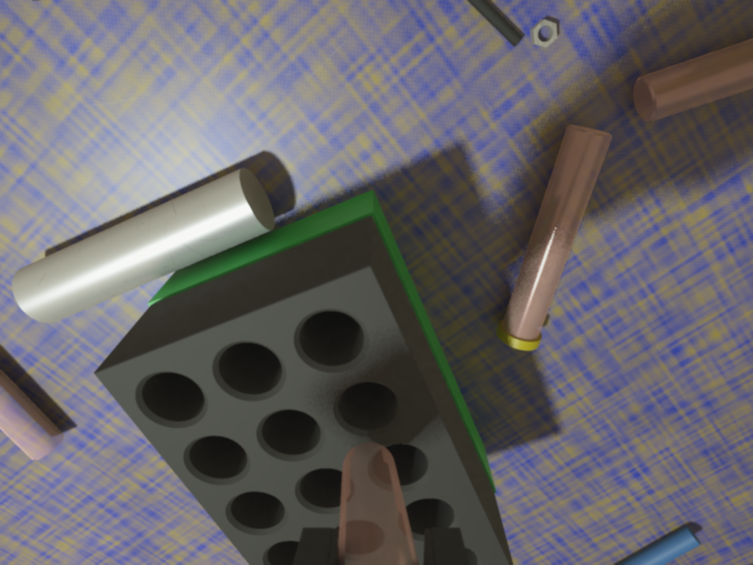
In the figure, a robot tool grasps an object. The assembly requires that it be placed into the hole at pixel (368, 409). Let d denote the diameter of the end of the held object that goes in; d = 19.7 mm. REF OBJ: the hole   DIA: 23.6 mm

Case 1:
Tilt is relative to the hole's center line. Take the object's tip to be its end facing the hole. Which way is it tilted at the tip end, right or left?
left
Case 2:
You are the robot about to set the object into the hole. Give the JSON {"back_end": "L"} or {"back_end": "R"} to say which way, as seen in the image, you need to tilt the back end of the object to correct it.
{"back_end": "L"}
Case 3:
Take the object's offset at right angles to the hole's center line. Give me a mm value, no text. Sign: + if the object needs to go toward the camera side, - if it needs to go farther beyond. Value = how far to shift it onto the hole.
15.3
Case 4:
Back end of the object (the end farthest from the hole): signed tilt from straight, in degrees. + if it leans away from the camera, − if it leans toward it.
-26°
